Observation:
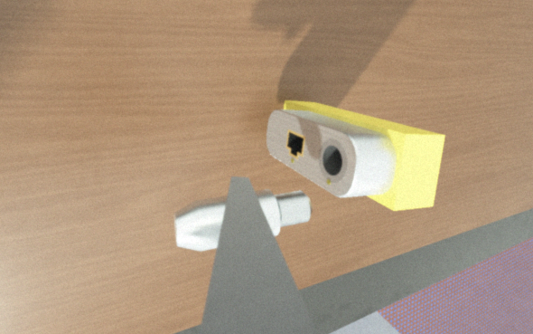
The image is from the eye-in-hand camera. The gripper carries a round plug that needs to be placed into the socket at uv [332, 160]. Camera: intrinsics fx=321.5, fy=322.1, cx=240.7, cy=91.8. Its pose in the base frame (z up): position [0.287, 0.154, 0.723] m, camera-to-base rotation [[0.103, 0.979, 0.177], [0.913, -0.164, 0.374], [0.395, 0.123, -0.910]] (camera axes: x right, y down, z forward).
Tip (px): [306, 205]
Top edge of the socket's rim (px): [330, 145]
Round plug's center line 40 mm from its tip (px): [197, 225]
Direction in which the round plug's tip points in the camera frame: [0.95, -0.06, 0.29]
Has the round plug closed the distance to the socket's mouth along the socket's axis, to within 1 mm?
No
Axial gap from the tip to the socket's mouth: 11.4 mm
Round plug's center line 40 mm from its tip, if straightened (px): [201, 214]
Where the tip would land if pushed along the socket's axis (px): [331, 203]
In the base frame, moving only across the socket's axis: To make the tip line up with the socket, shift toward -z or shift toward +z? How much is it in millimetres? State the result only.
-z, 3.0 mm
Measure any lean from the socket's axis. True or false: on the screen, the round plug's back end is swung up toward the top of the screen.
False
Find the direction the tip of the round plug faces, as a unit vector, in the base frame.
[0.09, 0.99, 0.10]
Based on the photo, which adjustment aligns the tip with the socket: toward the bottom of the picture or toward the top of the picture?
Up
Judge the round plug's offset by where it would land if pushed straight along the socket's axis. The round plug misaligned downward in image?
Yes
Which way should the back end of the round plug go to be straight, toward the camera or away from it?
Toward the camera, by 9°.
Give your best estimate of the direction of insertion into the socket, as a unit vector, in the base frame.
[0.23, 0.97, 0.00]
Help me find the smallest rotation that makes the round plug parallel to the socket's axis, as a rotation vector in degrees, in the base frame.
[-6, 1, -8]
